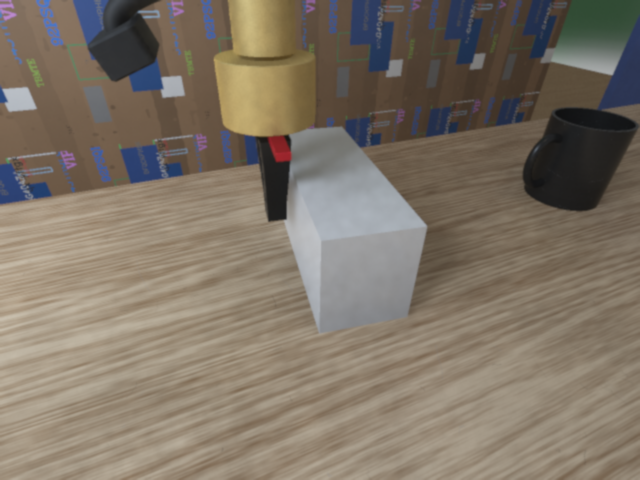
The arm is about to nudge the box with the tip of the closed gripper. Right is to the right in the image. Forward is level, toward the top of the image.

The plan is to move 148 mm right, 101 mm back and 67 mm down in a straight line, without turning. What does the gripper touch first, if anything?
The box
